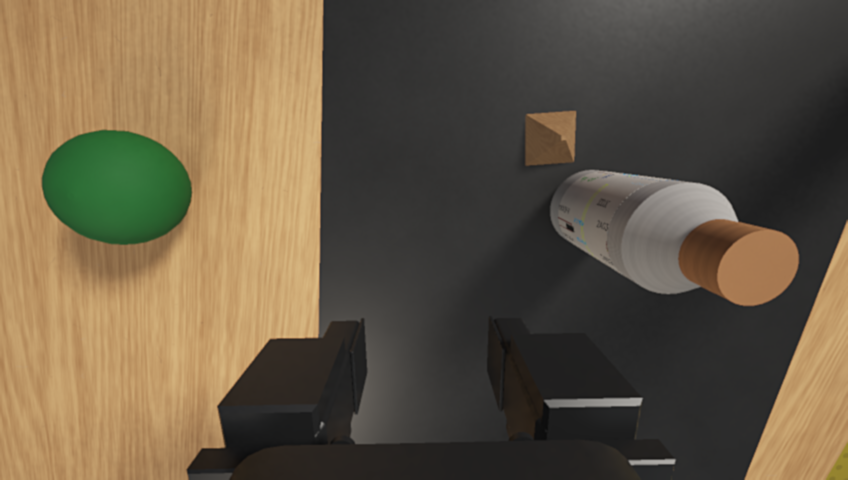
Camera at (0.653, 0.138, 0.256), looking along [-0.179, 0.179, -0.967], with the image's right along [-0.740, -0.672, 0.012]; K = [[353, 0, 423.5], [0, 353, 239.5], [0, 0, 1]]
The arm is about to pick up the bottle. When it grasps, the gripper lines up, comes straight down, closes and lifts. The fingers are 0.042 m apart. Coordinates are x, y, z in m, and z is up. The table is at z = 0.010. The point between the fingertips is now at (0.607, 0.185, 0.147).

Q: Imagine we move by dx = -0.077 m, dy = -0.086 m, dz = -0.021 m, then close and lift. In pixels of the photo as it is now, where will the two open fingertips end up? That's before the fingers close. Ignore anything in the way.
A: (662, 288) and (767, 287)

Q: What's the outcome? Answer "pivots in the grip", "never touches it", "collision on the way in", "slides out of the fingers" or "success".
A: success

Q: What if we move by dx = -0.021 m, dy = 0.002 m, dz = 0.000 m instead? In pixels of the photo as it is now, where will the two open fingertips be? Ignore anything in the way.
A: (406, 384) and (524, 382)

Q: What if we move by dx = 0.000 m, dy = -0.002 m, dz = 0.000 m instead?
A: (370, 340) and (492, 338)

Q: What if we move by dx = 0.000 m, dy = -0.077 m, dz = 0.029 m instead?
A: (565, 190) and (749, 187)

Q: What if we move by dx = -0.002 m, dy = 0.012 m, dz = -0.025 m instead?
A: (360, 334) and (460, 333)

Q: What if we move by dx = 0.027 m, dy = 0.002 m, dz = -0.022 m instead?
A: (319, 277) and (426, 276)
